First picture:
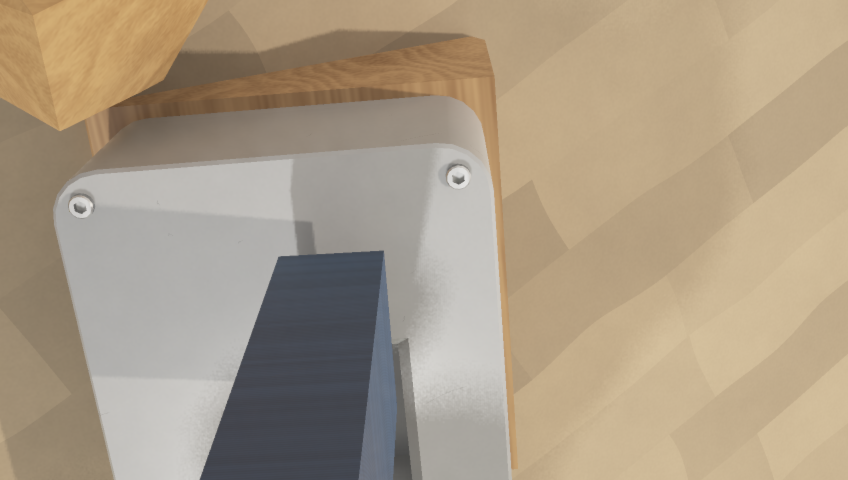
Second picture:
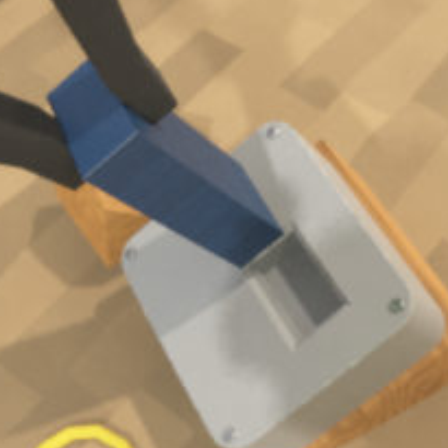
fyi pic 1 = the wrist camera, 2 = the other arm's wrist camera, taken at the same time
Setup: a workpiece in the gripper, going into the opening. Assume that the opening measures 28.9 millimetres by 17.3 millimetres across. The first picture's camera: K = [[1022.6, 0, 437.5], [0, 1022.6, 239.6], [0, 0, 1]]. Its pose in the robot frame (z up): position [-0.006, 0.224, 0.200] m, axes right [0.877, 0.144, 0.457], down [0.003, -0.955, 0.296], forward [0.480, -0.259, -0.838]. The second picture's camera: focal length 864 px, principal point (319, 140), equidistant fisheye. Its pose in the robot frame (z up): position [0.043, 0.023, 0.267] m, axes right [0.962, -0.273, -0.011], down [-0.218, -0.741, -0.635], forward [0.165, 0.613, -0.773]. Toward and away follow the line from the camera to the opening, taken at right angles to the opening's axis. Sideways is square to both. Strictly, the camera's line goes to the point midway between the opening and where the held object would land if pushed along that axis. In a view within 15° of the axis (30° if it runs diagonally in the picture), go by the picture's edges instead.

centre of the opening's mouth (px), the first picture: (356, 425)
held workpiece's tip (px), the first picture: (339, 333)
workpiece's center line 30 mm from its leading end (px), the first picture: (321, 438)
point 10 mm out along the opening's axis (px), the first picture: (352, 458)
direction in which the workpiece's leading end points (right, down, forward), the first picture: [-0.01, -0.38, 0.93]
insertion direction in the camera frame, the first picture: [-0.01, -0.37, 0.93]
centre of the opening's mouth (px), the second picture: (291, 284)
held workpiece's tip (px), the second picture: (241, 215)
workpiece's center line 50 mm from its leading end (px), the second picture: (144, 150)
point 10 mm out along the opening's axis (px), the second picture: (276, 275)
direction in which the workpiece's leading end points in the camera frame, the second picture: [0.40, 0.38, 0.83]
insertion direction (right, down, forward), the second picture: [0.40, 0.39, 0.83]
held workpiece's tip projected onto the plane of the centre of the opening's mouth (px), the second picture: (255, 225)
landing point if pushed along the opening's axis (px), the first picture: (344, 308)
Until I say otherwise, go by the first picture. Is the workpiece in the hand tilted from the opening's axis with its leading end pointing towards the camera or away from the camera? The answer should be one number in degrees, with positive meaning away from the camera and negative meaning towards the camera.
-0.3
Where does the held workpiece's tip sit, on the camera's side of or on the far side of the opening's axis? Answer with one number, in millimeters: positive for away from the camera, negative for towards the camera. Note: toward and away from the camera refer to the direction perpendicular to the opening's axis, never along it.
-22.3
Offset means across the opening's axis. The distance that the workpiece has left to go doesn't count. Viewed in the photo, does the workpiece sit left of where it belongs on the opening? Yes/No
Yes
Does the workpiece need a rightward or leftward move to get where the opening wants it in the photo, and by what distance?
Rightward, 4.9 mm
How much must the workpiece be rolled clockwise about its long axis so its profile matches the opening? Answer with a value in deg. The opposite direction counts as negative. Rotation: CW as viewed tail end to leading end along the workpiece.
-1.2
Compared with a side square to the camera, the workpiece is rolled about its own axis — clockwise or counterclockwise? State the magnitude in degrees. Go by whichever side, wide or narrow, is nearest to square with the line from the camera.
counterclockwise, 14.4 degrees
